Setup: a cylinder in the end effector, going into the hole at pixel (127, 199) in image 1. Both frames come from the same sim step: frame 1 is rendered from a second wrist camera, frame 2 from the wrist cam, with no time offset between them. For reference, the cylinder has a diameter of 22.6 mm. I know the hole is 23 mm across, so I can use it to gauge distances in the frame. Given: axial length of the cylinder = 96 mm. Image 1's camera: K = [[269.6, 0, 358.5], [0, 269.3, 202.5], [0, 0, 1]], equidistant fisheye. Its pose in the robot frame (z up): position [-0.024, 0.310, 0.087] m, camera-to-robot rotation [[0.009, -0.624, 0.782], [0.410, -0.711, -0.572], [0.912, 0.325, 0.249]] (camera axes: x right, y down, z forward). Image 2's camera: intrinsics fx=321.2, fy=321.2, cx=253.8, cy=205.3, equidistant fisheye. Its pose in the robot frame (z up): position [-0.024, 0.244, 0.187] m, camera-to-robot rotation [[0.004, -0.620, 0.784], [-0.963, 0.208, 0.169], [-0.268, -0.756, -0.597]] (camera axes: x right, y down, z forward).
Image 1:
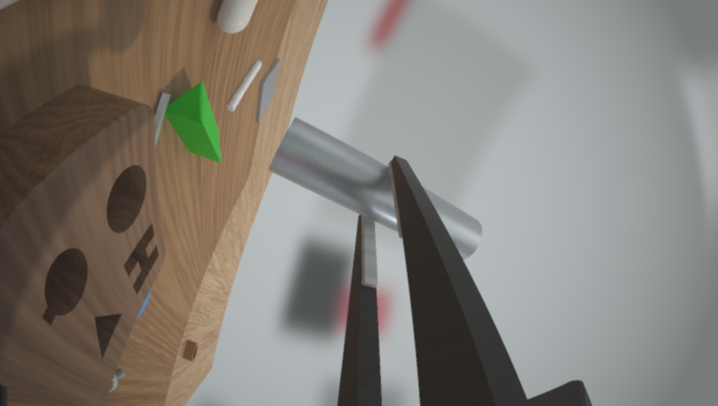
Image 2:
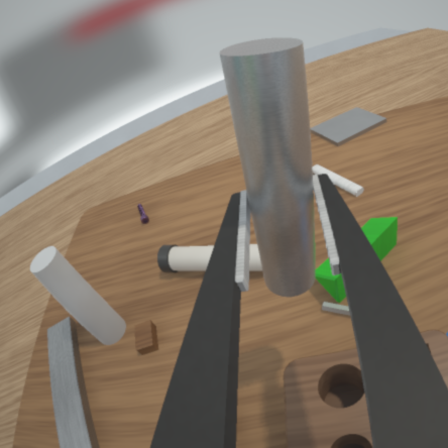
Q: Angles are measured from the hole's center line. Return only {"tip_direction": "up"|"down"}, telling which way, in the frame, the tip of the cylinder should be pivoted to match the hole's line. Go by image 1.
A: {"tip_direction": "down"}

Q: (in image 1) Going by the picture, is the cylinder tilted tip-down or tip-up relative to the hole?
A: tip-up

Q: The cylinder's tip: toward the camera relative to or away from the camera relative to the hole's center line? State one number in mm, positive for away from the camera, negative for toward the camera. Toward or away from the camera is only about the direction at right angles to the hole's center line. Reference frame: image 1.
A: 20

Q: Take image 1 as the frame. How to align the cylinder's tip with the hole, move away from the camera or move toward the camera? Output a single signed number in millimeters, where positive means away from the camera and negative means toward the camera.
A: -20

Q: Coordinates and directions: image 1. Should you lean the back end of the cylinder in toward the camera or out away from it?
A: toward

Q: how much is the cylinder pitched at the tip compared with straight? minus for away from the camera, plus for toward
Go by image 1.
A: +4°
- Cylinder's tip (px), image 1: (281, 143)
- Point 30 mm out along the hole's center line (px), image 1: (204, 231)
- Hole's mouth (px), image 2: (341, 385)
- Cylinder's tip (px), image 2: (289, 275)
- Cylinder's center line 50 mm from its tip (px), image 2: (279, 182)
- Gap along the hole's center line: 42 mm
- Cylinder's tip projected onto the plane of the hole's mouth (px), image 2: (304, 322)
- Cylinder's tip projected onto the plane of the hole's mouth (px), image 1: (186, 110)

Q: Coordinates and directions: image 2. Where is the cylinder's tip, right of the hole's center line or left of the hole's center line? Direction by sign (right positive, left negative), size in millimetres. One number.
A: -10

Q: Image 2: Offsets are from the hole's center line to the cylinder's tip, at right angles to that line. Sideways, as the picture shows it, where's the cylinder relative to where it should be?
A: Too far left

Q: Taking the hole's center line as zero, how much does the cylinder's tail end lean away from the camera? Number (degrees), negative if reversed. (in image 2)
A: -1

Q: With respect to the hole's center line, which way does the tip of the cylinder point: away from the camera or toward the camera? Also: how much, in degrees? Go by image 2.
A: Away, 1°
